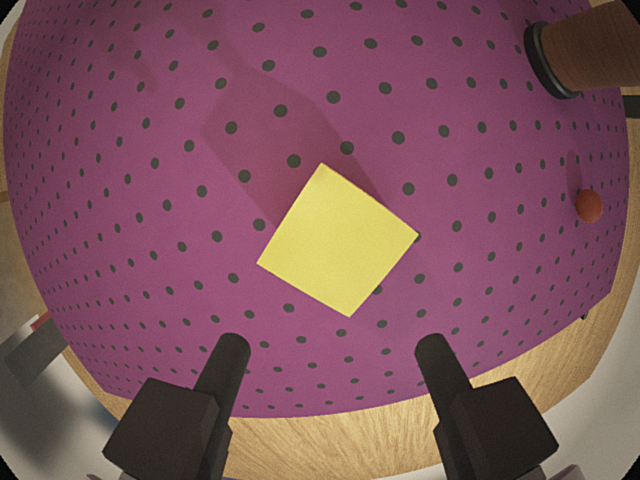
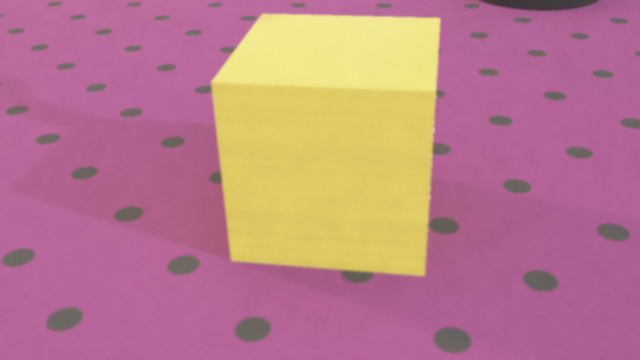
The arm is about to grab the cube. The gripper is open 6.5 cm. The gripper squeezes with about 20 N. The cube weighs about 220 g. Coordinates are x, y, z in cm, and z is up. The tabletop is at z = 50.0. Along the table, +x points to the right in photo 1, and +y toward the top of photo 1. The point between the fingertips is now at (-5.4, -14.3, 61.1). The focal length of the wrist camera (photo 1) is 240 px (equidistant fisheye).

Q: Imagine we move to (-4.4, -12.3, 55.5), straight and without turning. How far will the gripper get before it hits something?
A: About 5.2 cm

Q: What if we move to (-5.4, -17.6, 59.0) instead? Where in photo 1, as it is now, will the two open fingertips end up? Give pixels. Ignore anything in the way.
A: (270, 363) and (390, 363)

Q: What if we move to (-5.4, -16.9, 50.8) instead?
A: (289, 282) and (369, 283)
